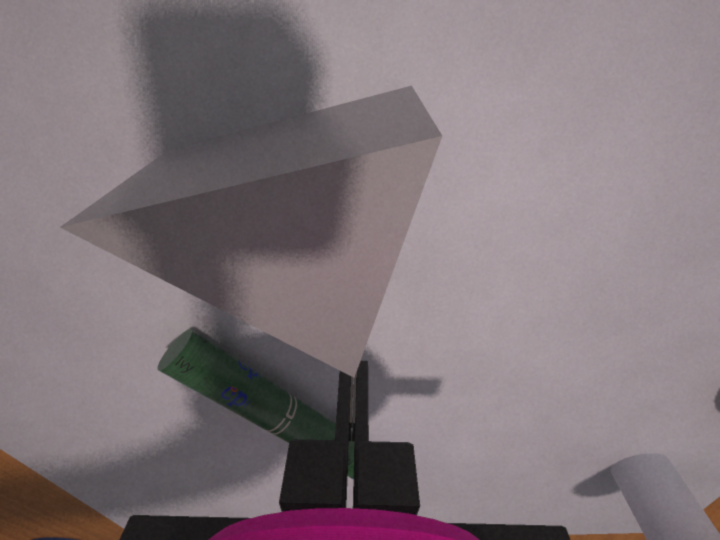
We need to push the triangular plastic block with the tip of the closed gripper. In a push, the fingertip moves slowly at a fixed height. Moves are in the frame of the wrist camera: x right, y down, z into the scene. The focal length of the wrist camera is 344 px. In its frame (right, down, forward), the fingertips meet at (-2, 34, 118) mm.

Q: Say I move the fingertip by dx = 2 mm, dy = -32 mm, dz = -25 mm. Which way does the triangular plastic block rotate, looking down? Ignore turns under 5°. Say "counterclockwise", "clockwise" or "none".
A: counterclockwise

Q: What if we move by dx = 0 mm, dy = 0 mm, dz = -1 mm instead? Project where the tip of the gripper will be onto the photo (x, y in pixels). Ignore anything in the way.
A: (353, 370)

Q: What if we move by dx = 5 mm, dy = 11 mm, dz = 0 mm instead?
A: (368, 400)
